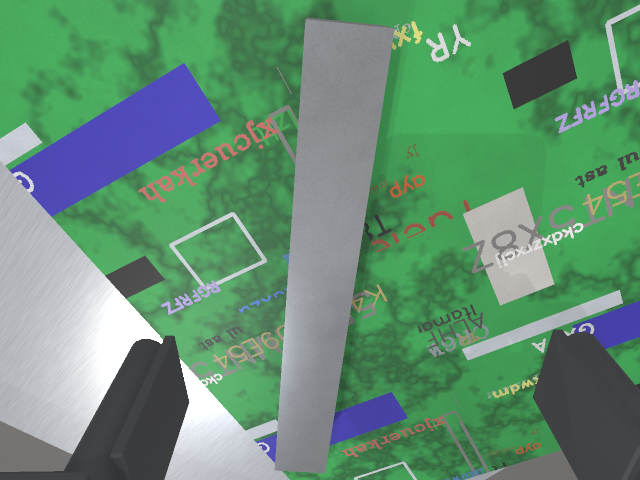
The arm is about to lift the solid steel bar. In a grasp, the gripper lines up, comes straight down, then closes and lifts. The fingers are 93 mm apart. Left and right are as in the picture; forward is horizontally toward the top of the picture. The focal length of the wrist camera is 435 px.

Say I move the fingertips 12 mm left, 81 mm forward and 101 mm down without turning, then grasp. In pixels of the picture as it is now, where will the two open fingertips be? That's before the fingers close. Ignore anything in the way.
(192, 12) and (440, 7)

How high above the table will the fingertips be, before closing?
5 mm

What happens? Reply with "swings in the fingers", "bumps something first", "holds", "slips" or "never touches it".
swings in the fingers

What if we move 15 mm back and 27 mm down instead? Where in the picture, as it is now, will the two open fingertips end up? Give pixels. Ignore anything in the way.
(212, 341) and (493, 337)

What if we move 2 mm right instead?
(188, 369) and (547, 364)

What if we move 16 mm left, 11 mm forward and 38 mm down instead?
(162, 258) and (448, 253)

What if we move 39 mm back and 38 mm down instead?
(225, 372) and (471, 368)
